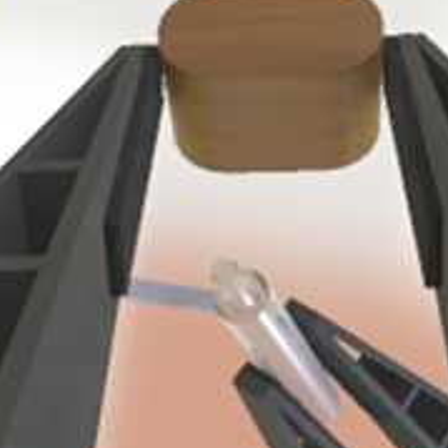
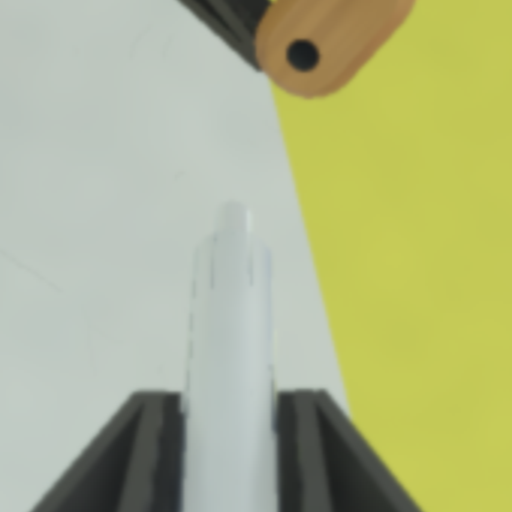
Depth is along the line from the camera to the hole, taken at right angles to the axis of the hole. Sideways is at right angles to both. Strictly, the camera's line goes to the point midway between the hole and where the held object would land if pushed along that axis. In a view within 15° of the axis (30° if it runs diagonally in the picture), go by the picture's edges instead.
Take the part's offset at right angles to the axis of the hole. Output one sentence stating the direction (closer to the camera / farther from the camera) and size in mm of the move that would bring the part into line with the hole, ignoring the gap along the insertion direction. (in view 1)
Move it 2.5 mm closer to the camera.
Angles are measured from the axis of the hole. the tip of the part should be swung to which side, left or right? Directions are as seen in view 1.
right
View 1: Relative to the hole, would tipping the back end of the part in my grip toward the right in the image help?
No
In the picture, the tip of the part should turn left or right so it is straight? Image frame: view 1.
right
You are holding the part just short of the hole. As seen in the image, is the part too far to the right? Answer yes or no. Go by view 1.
No
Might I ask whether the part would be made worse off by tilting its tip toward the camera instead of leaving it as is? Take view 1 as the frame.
Yes
